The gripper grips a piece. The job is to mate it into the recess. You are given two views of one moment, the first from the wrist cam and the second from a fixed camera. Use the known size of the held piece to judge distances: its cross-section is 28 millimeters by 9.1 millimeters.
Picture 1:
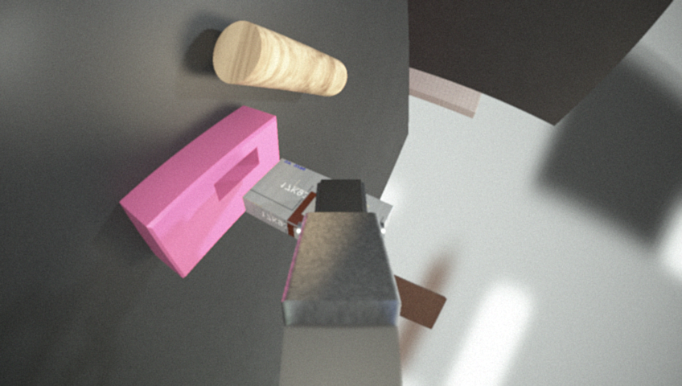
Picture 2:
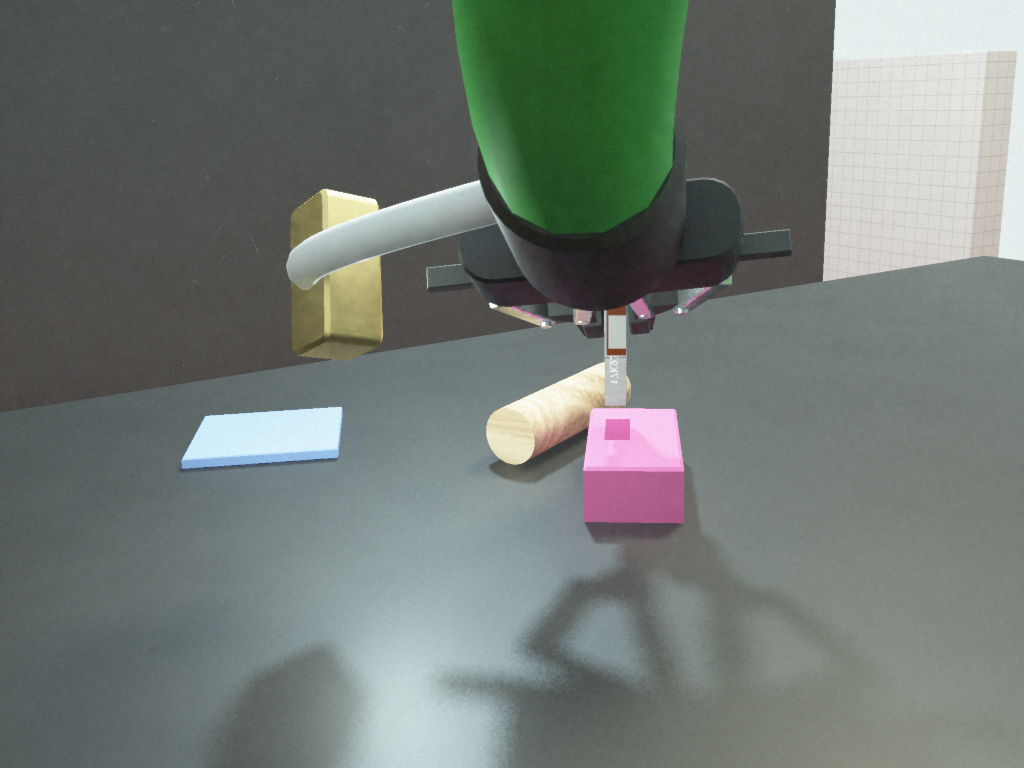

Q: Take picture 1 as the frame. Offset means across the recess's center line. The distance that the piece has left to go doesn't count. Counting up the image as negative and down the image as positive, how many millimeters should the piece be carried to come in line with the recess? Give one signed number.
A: +0.7 mm
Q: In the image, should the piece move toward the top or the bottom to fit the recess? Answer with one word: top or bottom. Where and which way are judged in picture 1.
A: bottom
